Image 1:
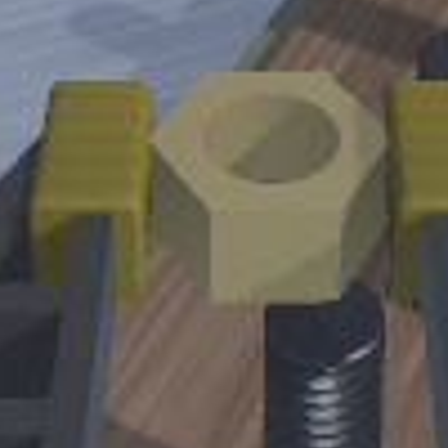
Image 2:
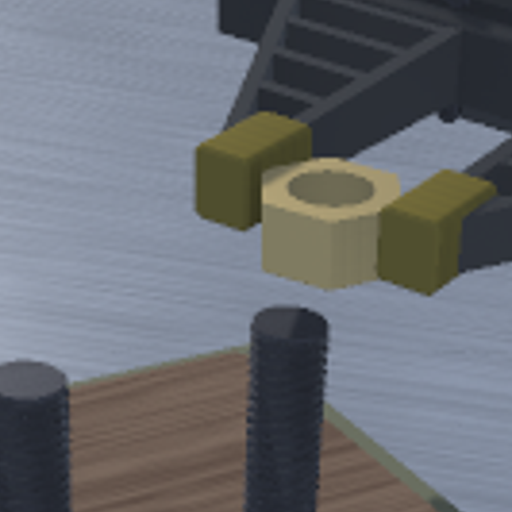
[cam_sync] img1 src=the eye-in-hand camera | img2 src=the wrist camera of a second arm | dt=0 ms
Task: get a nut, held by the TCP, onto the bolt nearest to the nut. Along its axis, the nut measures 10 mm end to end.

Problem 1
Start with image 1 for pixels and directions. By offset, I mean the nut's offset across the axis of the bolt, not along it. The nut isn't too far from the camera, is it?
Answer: No, it isn't.
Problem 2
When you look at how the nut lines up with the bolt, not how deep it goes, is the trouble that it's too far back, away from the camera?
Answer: No
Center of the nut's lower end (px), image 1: (268, 227)
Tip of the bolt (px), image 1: (324, 314)
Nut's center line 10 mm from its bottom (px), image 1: (270, 138)
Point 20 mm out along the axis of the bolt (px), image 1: (328, 147)
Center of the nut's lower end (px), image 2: (329, 257)
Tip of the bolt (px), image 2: (290, 321)
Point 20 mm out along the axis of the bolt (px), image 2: (297, 190)
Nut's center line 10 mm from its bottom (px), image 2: (331, 189)
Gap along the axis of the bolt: 1.1 cm
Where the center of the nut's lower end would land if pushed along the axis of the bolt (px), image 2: (324, 331)
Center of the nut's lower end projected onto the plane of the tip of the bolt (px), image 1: (267, 320)
